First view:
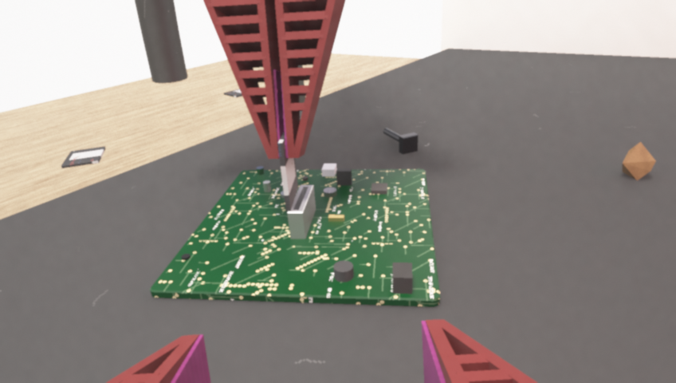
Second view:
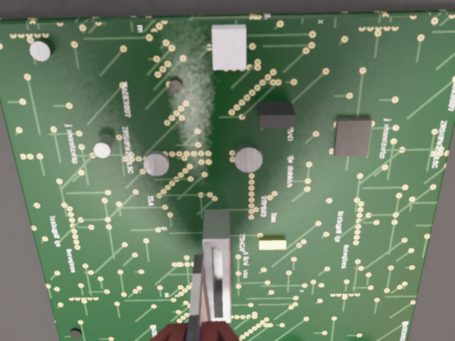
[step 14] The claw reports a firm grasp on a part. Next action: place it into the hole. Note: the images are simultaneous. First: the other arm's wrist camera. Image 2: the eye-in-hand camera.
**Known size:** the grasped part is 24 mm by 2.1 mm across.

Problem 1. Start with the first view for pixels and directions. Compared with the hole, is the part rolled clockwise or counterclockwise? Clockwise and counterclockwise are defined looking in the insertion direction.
counterclockwise
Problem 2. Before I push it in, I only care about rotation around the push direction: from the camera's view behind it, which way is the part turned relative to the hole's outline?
Counterclockwise
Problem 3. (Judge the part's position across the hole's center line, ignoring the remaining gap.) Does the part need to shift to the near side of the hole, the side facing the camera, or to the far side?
far
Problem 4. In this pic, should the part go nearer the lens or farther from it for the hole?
Farther
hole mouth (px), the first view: (301, 197)
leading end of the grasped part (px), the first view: (292, 198)
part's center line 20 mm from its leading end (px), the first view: (287, 159)
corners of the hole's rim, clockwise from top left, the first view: (303, 186), (308, 186), (298, 210), (293, 210)
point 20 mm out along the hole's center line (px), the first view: (296, 157)
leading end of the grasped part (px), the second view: (203, 289)
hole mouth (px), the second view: (217, 284)
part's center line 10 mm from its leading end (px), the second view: (201, 316)
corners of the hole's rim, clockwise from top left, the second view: (211, 246), (221, 246), (223, 318), (214, 318)
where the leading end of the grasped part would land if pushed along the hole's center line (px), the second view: (203, 289)
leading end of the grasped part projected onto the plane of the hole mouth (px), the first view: (292, 199)
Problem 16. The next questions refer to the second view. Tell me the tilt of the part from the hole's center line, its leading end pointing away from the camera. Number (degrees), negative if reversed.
0
